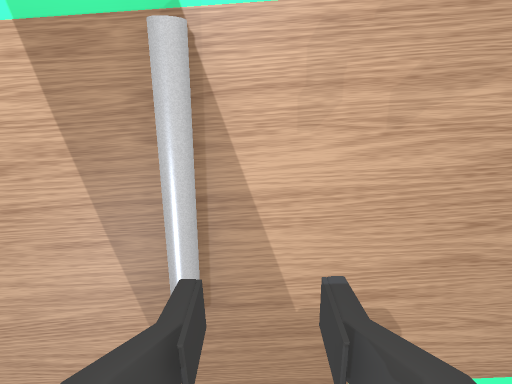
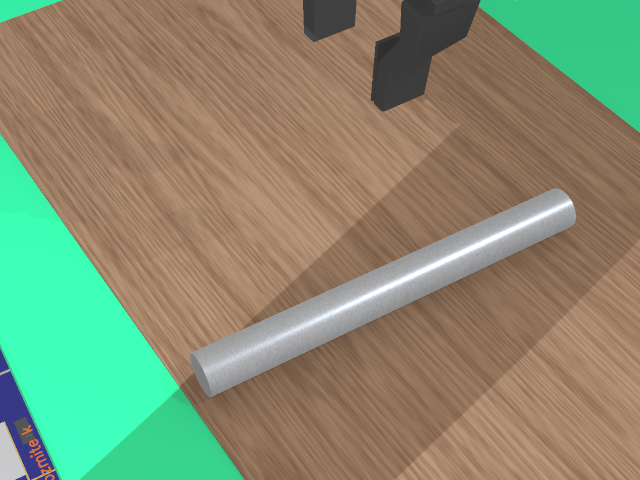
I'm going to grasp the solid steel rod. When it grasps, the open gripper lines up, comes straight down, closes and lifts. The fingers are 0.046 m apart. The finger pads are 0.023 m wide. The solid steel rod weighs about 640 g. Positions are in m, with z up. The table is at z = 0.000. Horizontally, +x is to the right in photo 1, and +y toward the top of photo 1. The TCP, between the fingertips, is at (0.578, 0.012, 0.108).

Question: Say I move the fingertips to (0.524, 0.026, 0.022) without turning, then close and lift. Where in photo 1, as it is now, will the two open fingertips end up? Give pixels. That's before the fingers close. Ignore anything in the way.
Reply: (142, 196) and (213, 195)

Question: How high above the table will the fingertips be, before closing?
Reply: 0.022 m

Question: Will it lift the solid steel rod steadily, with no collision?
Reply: No

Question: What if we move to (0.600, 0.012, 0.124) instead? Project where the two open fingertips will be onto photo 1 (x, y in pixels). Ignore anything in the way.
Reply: (261, 333) and (393, 331)

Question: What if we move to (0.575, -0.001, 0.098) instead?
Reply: (203, 312) and (306, 310)
